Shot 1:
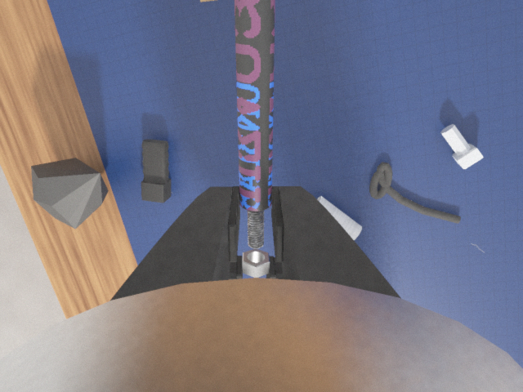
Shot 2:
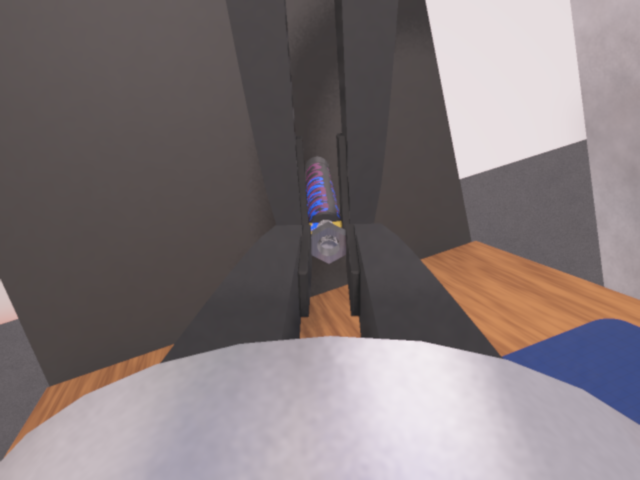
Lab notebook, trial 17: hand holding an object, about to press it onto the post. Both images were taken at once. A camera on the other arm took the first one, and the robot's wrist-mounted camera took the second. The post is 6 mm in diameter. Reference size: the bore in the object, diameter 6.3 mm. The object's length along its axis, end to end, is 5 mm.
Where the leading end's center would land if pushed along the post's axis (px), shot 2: (328, 235)
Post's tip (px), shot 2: (328, 248)
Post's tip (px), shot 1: (255, 244)
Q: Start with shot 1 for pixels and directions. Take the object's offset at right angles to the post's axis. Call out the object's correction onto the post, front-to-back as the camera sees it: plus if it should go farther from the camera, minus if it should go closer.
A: +4 mm
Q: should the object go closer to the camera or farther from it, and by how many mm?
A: farther from the camera, 4 mm
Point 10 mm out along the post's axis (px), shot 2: (330, 263)
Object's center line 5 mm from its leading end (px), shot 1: (255, 267)
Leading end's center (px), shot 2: (328, 238)
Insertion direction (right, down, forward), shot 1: [0.00, -0.88, -0.48]
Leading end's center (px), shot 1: (256, 256)
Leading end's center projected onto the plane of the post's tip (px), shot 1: (256, 251)
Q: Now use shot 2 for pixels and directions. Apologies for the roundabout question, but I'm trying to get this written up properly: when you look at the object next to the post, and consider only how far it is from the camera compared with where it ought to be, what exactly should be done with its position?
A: Move it farther from the camera
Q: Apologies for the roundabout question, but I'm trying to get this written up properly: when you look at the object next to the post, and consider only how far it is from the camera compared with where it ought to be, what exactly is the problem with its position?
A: It's too close to the camera
